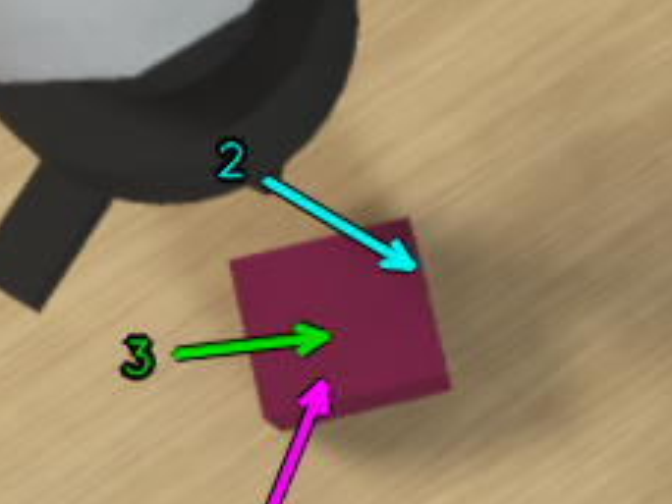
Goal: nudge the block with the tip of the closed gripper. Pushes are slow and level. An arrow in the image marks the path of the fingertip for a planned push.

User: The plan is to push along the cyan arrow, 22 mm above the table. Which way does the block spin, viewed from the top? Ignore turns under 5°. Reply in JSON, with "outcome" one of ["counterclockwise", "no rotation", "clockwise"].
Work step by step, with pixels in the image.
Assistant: The push goes from (267, 181) to (409, 265).
In the image, it goes mostly right.
The center of mass is at (343, 327).
The push's line passes above the center of mass.
Pushing right, above the center of mass, turns it clockwise.
Answer: {"outcome": "clockwise"}
